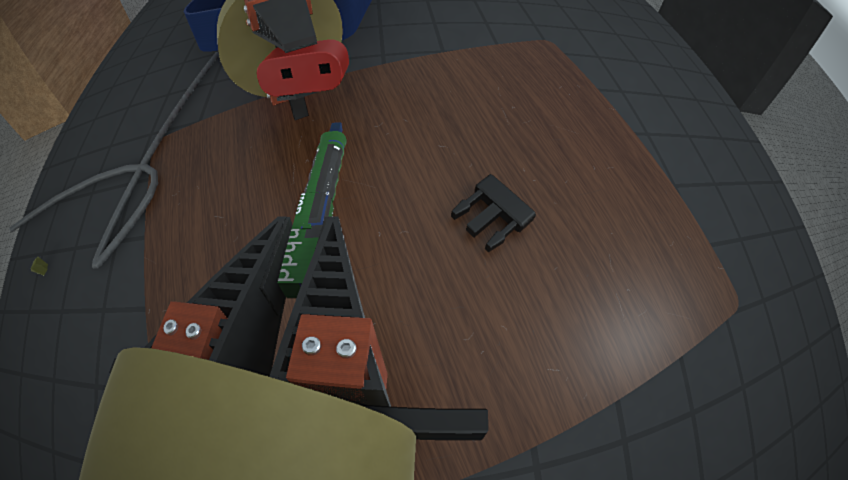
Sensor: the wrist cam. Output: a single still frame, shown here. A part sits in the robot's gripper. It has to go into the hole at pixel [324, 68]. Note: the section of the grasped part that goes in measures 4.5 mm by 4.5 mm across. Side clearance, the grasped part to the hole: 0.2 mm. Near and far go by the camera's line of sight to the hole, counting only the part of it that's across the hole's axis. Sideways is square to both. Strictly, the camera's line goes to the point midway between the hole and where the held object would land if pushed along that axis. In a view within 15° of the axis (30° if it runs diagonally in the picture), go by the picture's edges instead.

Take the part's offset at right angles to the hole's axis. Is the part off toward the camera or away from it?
away

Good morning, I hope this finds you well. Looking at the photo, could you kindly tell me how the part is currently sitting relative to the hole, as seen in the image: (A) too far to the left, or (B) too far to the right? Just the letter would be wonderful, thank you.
B

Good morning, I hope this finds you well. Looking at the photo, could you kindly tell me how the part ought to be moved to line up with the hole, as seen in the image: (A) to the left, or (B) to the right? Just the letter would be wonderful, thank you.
A

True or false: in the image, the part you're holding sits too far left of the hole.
False

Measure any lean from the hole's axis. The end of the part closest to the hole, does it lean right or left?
It leans left.

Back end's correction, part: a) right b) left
b
